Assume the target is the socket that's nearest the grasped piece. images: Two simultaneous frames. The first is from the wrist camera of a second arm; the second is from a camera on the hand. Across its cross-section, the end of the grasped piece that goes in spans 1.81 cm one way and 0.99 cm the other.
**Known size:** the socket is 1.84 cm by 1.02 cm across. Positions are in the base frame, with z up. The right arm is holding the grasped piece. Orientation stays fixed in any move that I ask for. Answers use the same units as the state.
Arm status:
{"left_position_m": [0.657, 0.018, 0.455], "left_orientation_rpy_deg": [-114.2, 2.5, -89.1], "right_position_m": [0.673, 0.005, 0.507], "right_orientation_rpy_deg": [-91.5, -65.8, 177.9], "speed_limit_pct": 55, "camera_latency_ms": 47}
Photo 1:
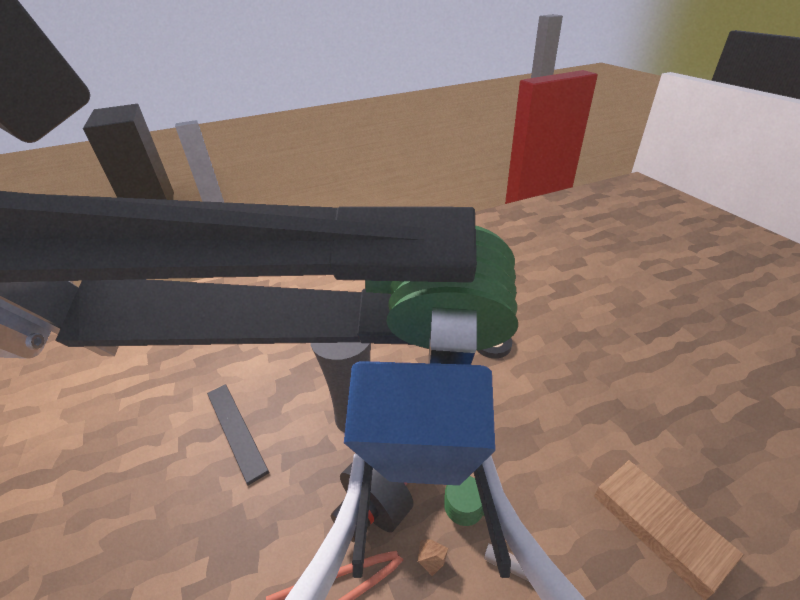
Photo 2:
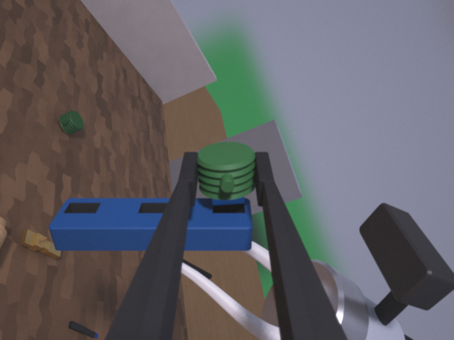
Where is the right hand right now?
[0.673, 0.005, 0.507]
